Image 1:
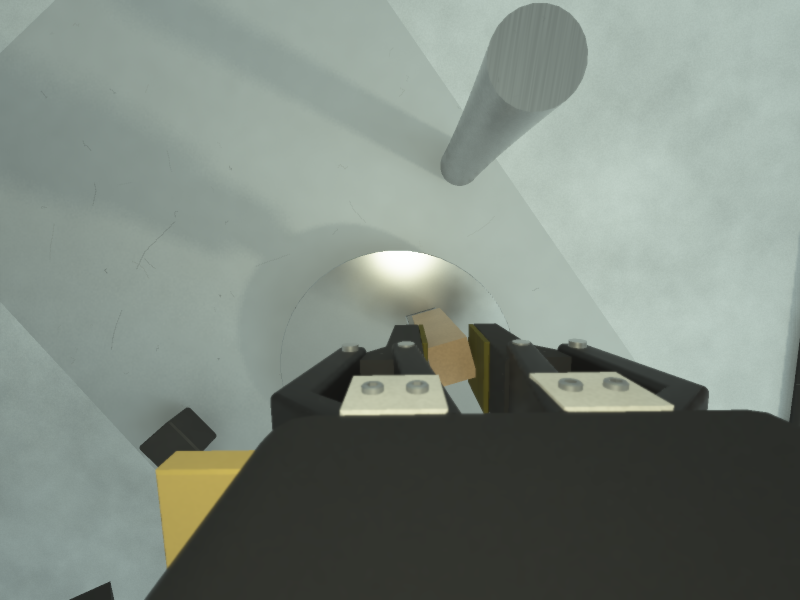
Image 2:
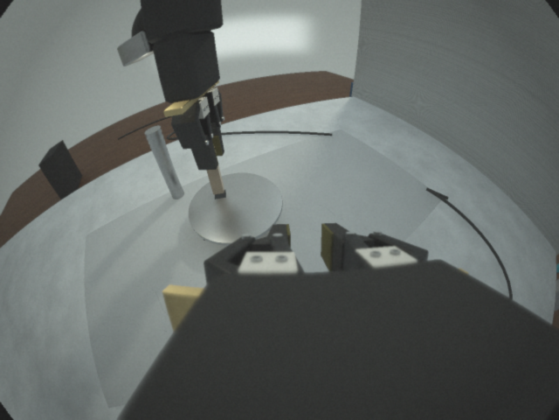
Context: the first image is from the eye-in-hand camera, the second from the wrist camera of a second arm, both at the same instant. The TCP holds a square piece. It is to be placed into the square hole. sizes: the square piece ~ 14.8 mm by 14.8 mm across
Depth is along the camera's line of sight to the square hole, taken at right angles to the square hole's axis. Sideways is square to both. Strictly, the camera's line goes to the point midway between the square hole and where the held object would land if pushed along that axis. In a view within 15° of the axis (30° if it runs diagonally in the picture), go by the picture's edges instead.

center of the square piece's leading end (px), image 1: (429, 325)
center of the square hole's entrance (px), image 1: (424, 326)
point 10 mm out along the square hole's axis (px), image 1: (425, 330)
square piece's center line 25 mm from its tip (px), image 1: (436, 336)
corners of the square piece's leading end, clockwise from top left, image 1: (411, 315), (439, 307), (447, 334), (419, 342)
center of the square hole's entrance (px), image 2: (220, 194)
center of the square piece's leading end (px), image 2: (218, 190)
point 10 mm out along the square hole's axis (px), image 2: (218, 189)
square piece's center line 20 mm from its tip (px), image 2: (215, 178)
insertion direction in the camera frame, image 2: [0.01, 0.67, 0.74]
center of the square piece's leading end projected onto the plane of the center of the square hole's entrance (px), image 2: (219, 193)
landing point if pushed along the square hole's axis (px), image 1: (429, 323)

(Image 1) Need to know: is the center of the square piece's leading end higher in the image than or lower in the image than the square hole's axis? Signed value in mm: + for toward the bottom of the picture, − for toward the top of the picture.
-1.7

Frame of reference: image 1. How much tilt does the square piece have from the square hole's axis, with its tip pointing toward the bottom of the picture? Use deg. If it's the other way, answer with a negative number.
1

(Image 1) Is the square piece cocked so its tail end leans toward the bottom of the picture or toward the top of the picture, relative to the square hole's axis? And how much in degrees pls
1° up

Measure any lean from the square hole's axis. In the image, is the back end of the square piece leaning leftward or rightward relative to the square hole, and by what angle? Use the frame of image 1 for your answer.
Rightward, 3°

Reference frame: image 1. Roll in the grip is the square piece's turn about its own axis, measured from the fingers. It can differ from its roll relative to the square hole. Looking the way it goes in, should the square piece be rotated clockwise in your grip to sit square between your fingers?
Yes
